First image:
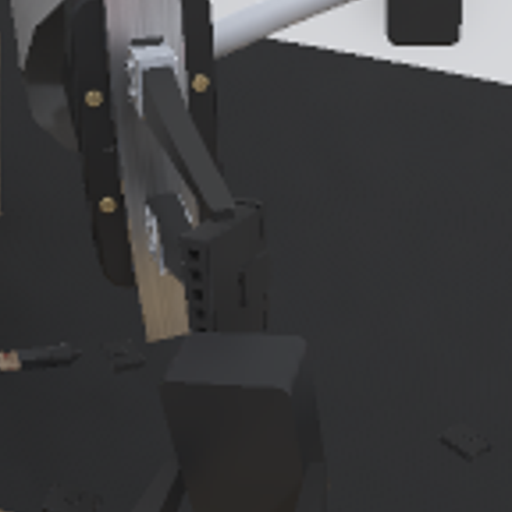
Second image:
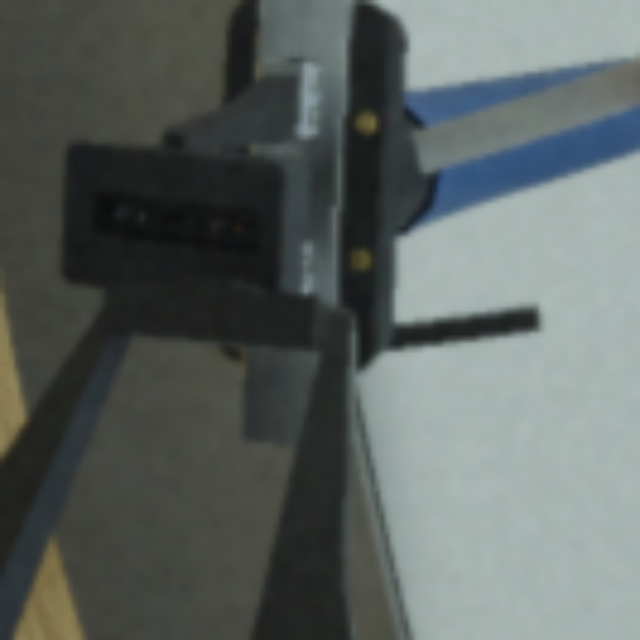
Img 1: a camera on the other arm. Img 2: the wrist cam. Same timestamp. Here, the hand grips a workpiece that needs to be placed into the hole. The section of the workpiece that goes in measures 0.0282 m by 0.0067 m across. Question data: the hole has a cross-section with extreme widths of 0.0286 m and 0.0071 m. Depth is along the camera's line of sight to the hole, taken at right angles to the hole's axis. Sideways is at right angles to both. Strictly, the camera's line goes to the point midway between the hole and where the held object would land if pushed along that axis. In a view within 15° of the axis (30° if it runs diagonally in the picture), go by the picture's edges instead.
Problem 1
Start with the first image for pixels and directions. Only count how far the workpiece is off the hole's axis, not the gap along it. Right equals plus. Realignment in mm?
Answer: 20.0 mm
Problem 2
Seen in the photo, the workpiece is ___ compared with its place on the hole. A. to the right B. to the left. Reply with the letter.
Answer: B
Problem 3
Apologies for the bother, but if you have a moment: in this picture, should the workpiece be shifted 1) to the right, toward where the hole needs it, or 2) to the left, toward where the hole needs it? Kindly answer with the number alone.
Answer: 1
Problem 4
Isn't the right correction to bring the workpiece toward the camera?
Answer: No
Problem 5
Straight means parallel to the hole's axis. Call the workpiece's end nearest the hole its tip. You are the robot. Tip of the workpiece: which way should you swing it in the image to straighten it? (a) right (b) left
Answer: a
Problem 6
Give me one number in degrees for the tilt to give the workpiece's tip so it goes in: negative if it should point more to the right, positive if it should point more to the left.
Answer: -15°
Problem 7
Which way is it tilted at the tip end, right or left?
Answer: left
